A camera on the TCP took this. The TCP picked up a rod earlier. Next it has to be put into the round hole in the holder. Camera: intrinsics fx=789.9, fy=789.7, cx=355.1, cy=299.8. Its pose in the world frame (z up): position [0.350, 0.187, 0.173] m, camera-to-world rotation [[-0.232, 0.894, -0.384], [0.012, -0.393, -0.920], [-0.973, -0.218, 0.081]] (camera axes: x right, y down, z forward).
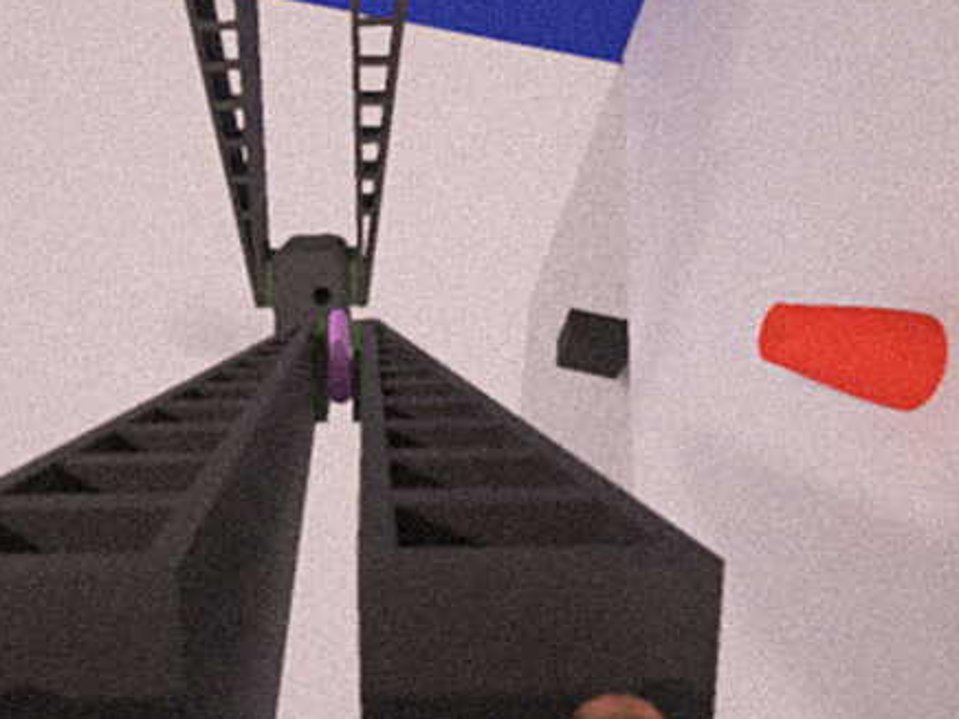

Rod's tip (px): (338, 317)
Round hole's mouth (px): (321, 296)
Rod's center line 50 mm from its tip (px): (340, 366)
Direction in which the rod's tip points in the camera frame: [-0.03, -0.17, 0.98]

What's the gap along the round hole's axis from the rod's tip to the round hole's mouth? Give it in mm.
Hard to tell when looking along the axis: roughly 6 to 30 mm. A side view would help.
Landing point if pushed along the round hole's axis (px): (340, 303)
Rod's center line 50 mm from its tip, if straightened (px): (330, 368)

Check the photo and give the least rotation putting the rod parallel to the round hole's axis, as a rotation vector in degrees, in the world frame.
[2, -1, -1]

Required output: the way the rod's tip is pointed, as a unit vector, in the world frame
[-0.53, -0.84, 0.14]

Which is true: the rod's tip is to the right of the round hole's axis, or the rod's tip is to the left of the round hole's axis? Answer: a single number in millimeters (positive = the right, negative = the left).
5.5

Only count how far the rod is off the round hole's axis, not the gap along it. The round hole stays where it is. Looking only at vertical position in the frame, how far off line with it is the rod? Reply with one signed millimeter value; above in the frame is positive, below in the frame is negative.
-2.1 mm

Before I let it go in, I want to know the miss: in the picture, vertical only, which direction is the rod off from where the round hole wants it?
Down

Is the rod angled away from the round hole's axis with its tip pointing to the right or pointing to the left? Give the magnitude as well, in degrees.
Left, 2°
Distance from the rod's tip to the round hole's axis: 5.9 mm
